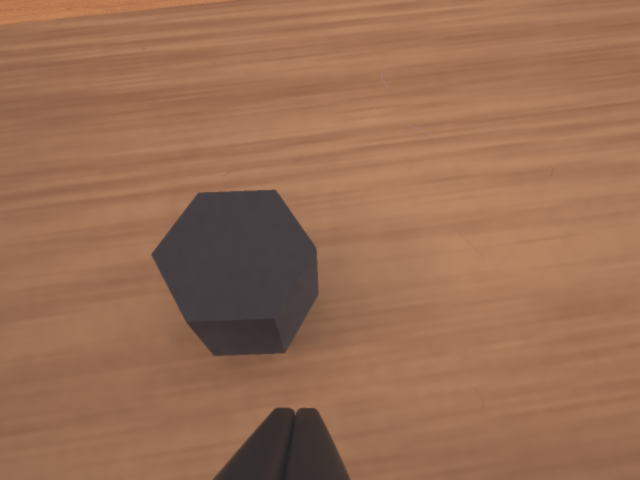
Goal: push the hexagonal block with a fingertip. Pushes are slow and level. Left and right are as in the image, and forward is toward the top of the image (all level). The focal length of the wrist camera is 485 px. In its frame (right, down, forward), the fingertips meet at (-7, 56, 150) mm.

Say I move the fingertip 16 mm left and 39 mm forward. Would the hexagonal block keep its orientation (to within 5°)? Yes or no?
Yes

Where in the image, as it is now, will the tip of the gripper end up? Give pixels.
(251, 300)

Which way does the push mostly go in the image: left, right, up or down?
up

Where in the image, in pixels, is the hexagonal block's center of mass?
(243, 276)

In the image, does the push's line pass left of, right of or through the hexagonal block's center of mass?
Through it
